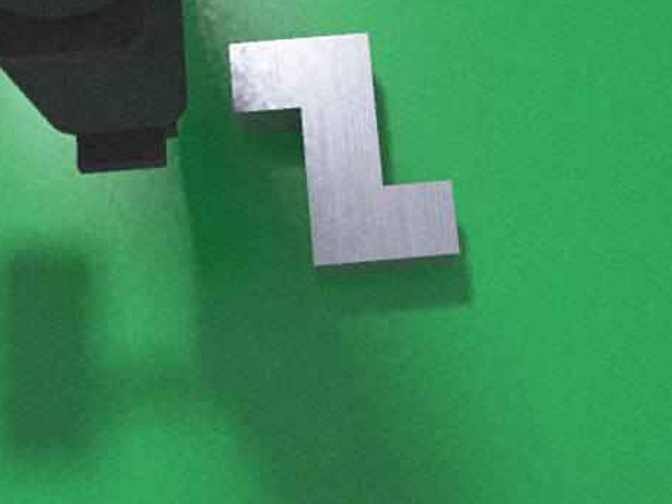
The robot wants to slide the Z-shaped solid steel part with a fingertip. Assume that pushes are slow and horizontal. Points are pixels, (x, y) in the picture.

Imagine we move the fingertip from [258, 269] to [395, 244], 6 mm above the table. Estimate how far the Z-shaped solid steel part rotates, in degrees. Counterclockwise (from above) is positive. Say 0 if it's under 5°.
35
